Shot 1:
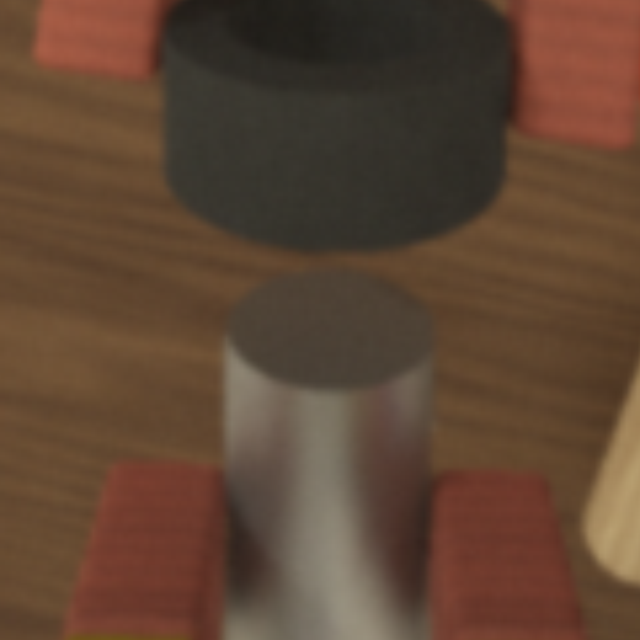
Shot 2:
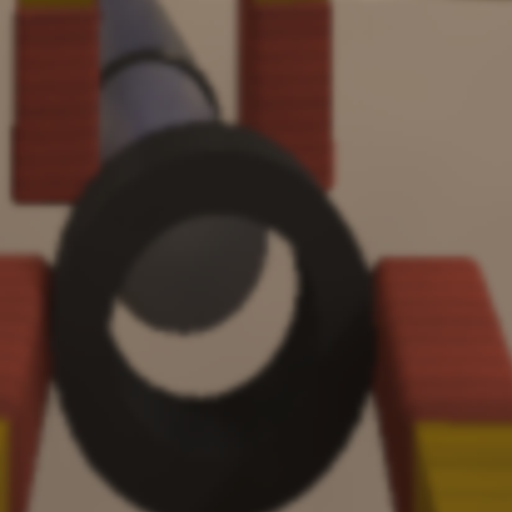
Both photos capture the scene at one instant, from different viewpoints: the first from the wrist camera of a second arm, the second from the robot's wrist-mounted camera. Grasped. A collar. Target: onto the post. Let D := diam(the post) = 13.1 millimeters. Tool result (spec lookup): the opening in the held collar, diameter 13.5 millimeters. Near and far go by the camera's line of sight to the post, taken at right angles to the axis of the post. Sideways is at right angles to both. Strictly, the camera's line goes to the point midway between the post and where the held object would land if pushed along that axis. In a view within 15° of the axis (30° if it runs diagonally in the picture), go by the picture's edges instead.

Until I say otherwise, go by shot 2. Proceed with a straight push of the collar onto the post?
Yes. It's lined up and straight, so guide it straight on.
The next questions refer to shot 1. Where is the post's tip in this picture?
[331, 326]
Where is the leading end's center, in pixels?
[333, 165]
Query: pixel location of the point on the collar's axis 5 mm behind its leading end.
[335, 87]
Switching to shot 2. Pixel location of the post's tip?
[185, 239]
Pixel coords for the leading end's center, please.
[200, 284]
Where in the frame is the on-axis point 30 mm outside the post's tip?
[239, 400]
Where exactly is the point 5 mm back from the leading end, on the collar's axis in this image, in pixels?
[209, 309]
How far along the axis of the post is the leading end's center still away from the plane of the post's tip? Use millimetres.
11 mm
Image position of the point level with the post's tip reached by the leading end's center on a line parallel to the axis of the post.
[185, 239]
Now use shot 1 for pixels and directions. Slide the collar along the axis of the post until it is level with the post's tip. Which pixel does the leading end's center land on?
[331, 326]
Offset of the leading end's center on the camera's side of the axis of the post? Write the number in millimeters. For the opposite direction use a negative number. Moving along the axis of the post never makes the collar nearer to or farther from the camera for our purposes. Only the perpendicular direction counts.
0
